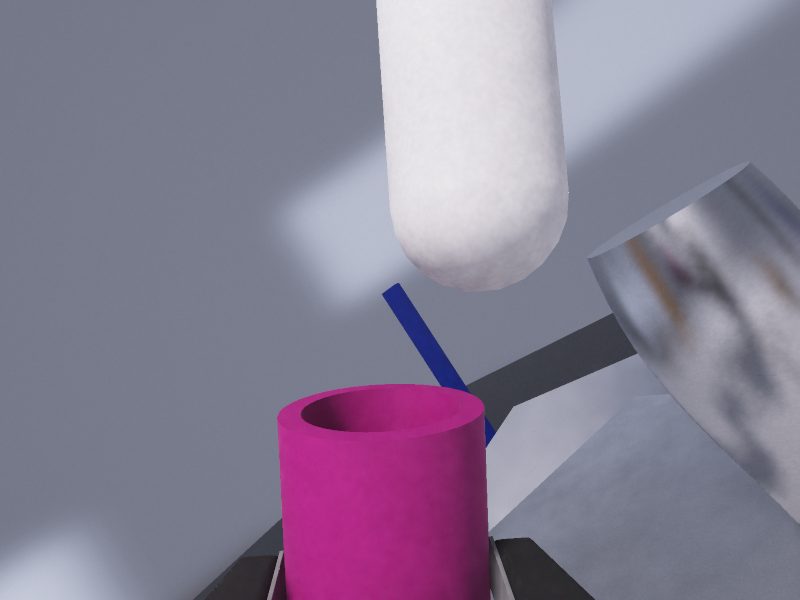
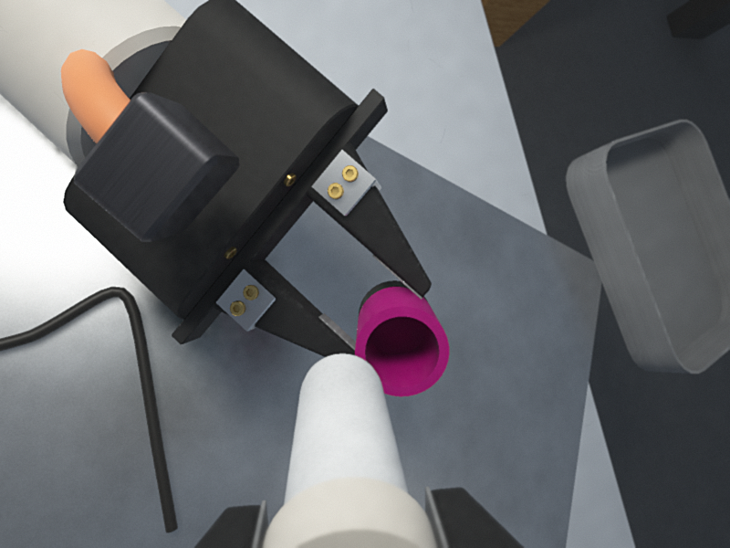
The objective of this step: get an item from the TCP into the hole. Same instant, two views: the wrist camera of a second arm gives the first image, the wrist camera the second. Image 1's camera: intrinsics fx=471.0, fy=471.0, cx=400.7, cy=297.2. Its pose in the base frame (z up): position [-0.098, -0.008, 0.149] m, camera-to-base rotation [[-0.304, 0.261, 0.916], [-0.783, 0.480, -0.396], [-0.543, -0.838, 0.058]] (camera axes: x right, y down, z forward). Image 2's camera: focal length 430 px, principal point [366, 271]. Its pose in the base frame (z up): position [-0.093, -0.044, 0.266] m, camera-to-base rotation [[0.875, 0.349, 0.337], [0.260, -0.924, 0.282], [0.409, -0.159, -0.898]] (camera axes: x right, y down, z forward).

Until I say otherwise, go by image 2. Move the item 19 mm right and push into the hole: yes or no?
No. Tilt the item's tail end 4.9° left and 2.9° towards the camera, pivoting on its tip. Then make that move, and slide it straight in.
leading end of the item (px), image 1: [483, 290]
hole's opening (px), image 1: [381, 406]
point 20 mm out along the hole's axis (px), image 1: [376, 274]
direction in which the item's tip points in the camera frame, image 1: [0.07, 1.00, -0.06]
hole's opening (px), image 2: [402, 352]
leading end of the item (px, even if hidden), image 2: [341, 377]
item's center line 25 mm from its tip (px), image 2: [343, 426]
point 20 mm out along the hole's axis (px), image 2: [407, 377]
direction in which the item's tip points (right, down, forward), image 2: [-0.08, -0.21, 0.97]
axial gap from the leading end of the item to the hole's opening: 17 mm
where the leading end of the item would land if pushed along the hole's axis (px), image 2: [344, 355]
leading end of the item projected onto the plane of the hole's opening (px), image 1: [488, 429]
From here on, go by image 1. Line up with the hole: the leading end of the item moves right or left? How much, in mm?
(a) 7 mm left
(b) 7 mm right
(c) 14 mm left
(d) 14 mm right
c
